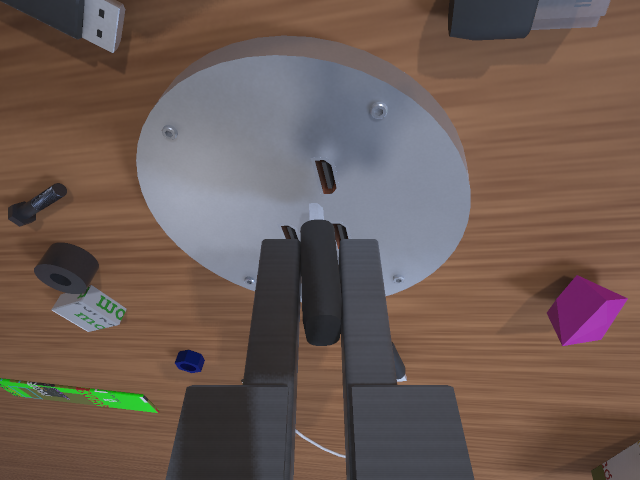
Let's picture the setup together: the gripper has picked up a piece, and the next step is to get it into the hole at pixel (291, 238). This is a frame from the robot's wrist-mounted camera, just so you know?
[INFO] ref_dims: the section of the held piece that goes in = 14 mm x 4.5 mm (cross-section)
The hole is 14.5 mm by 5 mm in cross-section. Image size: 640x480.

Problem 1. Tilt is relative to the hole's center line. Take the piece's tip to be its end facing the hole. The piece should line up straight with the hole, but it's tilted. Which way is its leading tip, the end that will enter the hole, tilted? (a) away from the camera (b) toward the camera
a

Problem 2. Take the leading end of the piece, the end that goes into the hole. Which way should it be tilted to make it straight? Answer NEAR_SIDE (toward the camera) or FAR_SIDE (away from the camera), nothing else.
NEAR_SIDE

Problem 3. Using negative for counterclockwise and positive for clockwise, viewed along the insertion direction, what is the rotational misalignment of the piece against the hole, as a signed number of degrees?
+11°

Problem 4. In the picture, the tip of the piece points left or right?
left

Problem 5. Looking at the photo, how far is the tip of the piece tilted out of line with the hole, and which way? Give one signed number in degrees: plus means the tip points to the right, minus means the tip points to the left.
-9°

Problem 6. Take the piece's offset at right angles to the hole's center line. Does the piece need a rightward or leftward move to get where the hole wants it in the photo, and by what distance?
Leftward, 7.0 mm

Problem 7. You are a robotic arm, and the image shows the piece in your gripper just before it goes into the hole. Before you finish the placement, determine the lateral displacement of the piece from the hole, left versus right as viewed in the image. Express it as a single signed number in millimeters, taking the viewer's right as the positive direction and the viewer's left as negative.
+7.0 mm

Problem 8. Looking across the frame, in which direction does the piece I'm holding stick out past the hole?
To the right.

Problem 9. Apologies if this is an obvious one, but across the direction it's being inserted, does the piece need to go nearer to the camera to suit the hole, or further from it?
further

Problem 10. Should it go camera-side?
No.
